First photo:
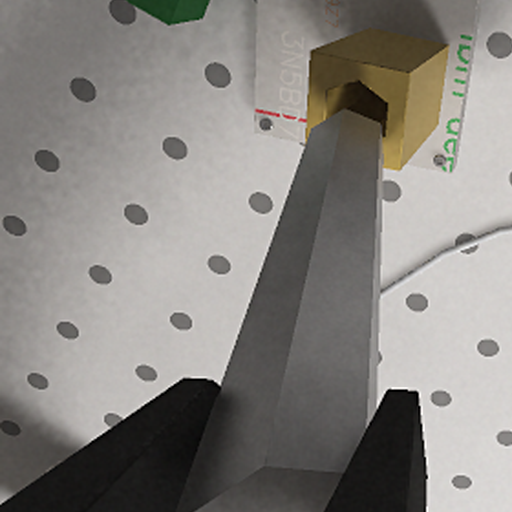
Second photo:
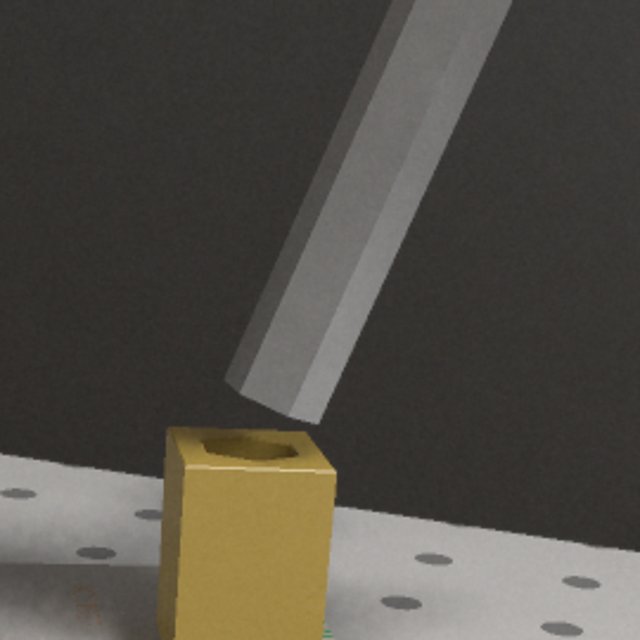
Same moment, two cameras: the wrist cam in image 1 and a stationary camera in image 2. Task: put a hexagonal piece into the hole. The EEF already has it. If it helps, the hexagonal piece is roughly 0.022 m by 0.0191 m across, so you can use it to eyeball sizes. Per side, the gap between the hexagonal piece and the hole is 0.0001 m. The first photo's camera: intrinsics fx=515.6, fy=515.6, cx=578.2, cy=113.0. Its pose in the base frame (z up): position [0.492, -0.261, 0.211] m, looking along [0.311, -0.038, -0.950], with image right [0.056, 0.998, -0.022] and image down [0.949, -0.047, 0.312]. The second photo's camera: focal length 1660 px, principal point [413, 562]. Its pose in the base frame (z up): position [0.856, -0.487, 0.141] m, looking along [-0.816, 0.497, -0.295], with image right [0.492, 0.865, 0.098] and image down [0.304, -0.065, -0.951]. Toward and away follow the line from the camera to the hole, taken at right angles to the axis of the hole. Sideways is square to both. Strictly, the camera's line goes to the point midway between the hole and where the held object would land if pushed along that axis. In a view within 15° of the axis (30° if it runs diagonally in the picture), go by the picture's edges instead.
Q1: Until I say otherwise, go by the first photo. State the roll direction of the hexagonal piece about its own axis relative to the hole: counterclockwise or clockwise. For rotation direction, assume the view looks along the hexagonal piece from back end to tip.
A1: Counterclockwise
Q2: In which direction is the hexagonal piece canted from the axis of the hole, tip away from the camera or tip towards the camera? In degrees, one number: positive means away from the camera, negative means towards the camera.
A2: 14
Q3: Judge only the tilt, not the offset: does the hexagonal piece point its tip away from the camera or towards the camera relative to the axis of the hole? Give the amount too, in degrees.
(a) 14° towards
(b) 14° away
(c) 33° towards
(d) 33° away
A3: b
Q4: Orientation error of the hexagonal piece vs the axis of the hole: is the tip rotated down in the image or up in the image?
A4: Up
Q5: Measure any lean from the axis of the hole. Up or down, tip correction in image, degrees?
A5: Down 15°
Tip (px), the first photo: [348, 142]
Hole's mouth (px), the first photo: [355, 113]
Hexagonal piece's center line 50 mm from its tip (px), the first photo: [332, 235]
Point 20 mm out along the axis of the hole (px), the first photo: [325, 135]
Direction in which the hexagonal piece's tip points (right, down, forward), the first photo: [-0.32, -0.36, 0.88]
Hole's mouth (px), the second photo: [249, 447]
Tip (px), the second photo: [271, 401]
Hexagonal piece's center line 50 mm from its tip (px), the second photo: [370, 182]
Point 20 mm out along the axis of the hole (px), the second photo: [255, 356]
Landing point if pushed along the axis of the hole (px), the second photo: [267, 454]
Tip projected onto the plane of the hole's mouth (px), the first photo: [364, 129]
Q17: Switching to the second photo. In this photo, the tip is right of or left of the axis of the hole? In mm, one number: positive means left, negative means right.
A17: -3.9
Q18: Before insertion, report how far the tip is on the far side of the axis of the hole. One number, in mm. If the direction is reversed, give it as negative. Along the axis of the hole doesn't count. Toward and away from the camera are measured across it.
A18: -4.3
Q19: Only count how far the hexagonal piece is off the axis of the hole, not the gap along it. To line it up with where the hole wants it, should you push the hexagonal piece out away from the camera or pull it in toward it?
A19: Push out
